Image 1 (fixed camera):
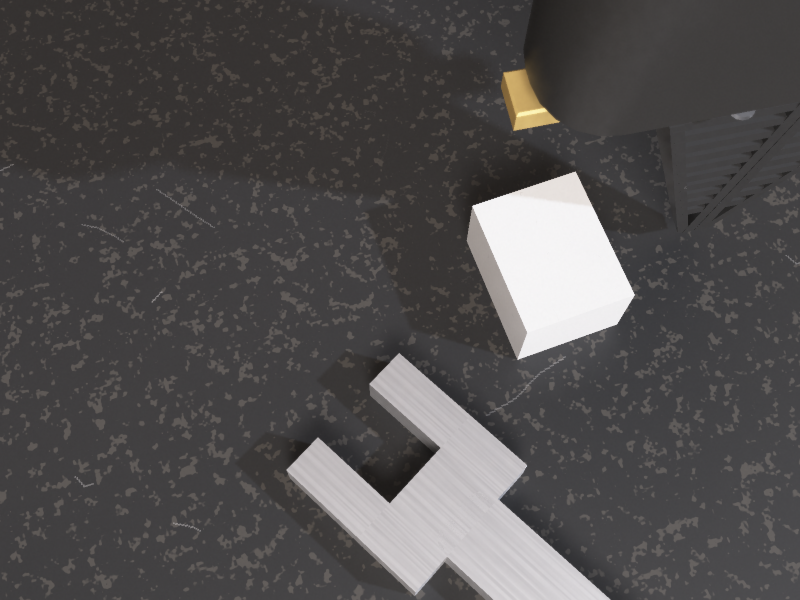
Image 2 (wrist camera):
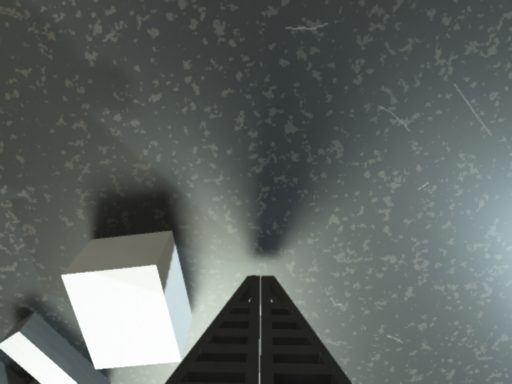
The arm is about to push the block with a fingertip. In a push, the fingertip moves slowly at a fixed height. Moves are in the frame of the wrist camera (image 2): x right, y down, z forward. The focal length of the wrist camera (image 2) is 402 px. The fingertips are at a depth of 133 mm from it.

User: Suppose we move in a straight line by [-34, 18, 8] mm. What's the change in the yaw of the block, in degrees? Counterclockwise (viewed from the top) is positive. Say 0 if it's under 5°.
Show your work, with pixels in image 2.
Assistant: The push goes from [260, 280] to [163, 326].
In image 2, it goes mostly left.
The center of mass is at [134, 298]. Projected to the push's height, it's at [137, 291].
The push's line passes below the center of mass.
Pushing left, below the center of mass, turns it clockwise.
Answer: -40
